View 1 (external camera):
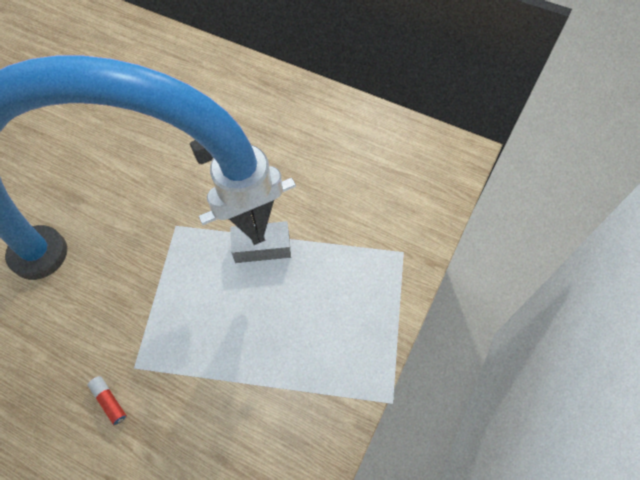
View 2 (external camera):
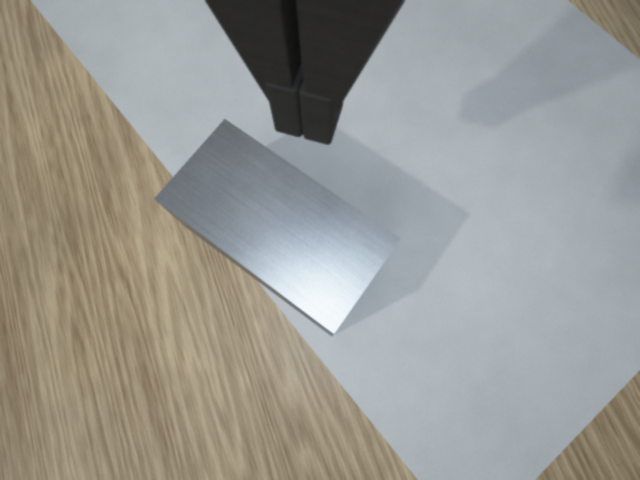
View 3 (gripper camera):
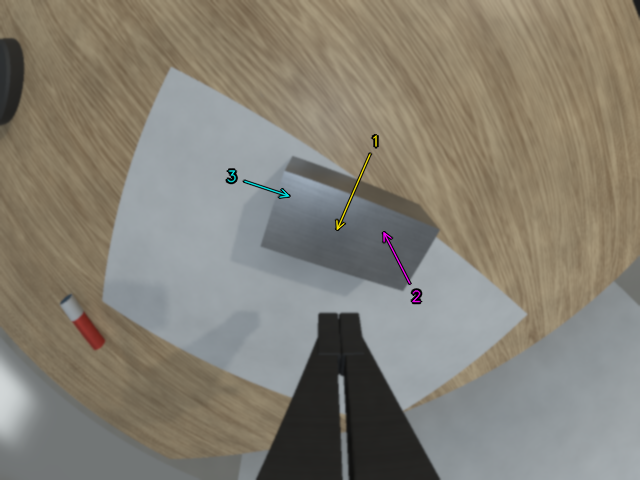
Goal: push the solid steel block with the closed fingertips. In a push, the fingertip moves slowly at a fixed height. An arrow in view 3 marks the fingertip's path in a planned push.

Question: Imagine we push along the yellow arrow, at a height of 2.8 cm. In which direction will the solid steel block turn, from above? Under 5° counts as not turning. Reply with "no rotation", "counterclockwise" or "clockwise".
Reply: counterclockwise
